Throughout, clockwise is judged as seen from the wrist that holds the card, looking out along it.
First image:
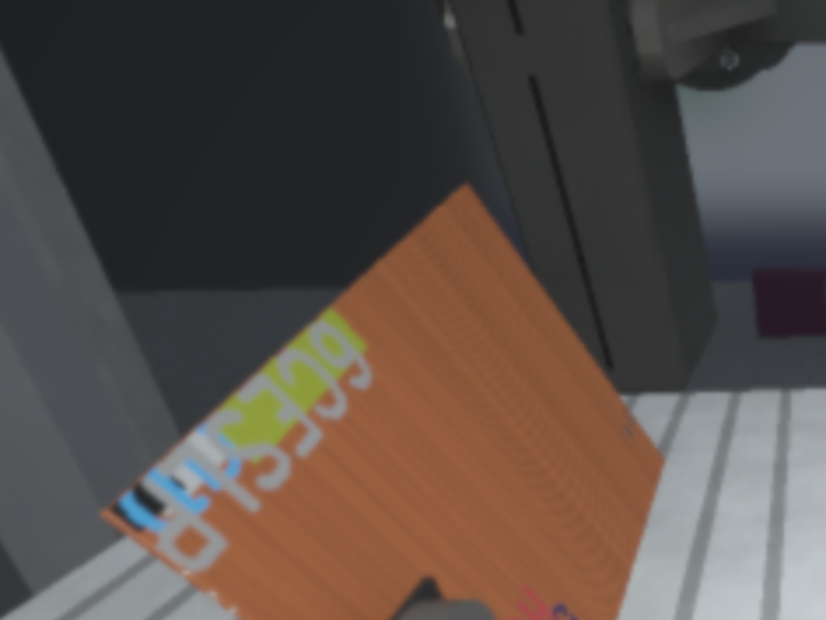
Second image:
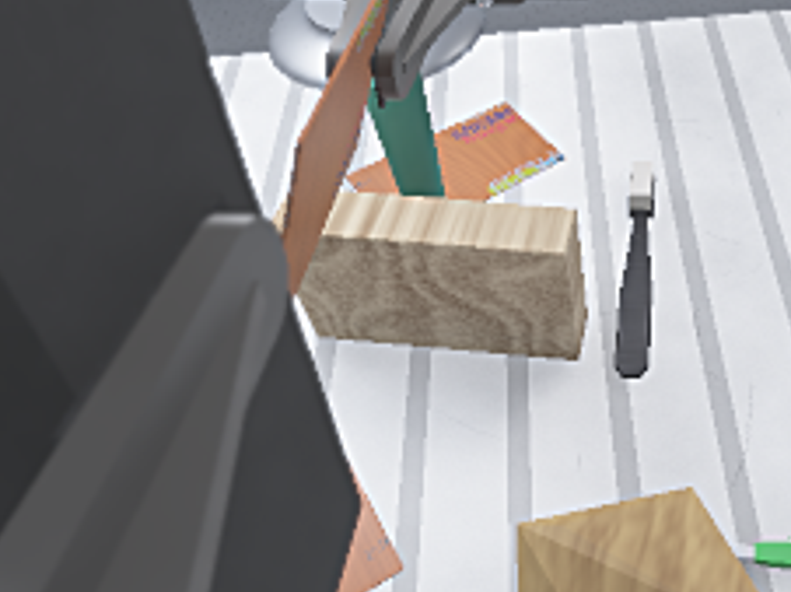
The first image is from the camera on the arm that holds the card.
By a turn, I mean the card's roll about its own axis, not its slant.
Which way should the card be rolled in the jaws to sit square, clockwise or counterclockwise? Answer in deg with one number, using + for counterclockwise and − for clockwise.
-20
